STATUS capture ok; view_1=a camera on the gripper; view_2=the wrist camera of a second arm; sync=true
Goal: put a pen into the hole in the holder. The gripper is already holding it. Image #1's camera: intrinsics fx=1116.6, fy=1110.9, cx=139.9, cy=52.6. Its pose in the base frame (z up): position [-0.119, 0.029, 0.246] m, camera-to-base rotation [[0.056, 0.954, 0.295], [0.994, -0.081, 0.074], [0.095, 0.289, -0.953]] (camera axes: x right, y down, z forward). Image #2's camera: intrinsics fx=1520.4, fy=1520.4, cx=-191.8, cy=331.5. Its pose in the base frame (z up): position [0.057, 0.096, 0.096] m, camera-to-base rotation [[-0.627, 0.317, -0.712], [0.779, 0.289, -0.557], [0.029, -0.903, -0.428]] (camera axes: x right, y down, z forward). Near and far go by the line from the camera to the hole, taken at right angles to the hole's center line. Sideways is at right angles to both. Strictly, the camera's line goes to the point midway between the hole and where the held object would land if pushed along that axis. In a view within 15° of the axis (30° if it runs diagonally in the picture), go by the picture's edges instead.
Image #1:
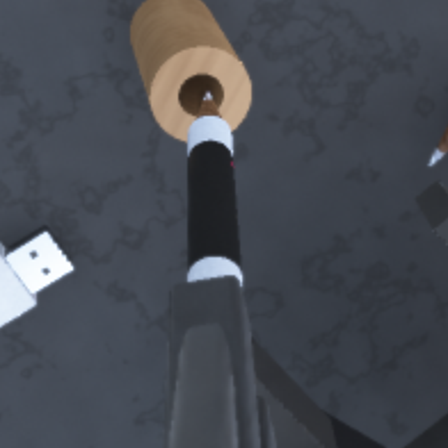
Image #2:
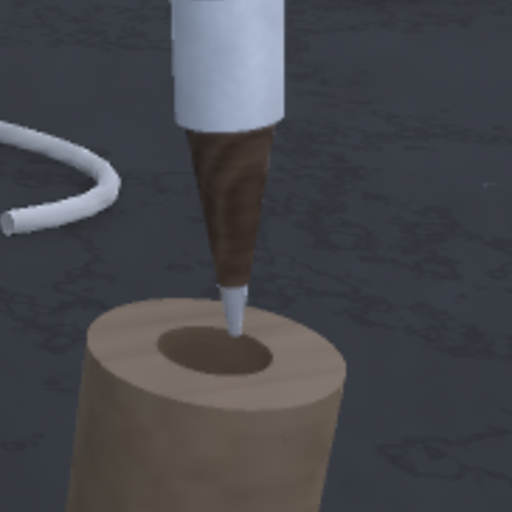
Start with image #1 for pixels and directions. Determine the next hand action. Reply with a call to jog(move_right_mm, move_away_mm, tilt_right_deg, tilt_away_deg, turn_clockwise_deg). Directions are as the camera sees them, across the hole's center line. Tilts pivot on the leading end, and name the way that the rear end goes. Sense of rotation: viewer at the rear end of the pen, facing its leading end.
jog(-1.3, 0.2, 9, -2, 0)
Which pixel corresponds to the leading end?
(208, 94)
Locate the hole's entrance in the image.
(201, 95)
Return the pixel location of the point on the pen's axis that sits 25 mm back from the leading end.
(210, 154)
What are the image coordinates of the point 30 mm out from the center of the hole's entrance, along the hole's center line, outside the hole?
(227, 153)
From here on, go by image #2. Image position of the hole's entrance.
(214, 350)
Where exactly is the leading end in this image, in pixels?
(234, 334)
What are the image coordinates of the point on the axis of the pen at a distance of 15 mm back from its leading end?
(230, 149)
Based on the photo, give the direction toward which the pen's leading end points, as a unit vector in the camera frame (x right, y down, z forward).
[0.13, 0.90, 0.40]
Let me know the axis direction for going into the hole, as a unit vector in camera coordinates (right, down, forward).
[-0.03, 0.90, 0.43]
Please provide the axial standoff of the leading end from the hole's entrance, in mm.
1.5
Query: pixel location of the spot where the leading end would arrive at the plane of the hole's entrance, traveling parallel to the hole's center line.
(231, 351)
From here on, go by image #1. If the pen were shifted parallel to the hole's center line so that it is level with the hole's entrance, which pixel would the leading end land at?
(206, 91)
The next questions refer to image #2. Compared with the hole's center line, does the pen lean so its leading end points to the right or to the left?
Right
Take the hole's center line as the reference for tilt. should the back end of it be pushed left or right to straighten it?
right
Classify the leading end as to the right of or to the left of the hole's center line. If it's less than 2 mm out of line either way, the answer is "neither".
neither
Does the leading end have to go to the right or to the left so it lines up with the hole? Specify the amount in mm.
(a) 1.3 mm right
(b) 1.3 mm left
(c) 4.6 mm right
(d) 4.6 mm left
b
